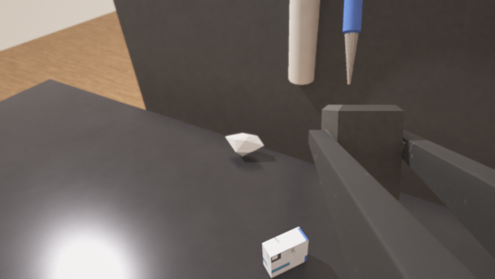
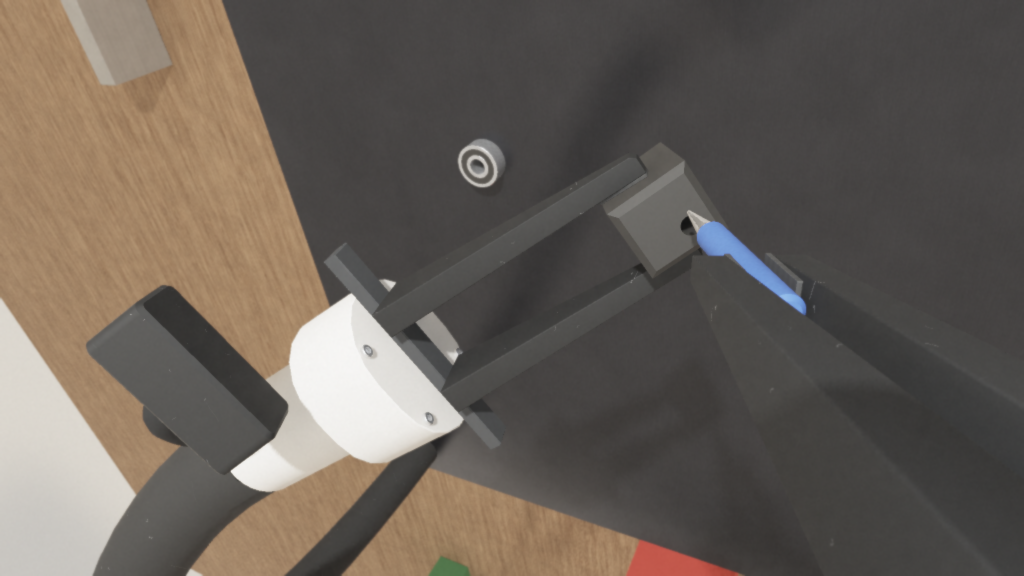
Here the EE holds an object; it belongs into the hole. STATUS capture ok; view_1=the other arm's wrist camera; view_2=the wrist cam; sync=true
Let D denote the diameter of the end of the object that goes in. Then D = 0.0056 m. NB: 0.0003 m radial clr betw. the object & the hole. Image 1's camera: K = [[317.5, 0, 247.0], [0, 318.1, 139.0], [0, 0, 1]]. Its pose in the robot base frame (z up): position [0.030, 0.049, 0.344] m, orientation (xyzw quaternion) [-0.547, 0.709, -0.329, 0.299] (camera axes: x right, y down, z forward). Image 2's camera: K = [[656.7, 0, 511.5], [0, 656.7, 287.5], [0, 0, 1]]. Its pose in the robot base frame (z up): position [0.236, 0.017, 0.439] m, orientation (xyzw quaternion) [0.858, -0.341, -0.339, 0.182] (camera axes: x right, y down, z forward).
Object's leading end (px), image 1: (349, 84)
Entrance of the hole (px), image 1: (365, 104)
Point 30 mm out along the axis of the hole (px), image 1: (367, 34)
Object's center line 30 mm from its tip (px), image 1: (352, 13)
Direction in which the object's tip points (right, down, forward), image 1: [-0.02, 0.99, 0.11]
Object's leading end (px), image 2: (688, 212)
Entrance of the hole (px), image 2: (691, 225)
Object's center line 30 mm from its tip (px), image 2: (720, 245)
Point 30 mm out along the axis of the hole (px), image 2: (720, 257)
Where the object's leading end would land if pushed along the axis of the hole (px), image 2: (681, 204)
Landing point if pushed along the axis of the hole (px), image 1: (348, 104)
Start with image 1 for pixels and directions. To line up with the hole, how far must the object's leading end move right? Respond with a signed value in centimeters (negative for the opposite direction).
0.7
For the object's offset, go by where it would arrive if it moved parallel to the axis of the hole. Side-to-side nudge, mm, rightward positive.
7 mm
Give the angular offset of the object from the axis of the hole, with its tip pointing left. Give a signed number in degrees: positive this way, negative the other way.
0.9
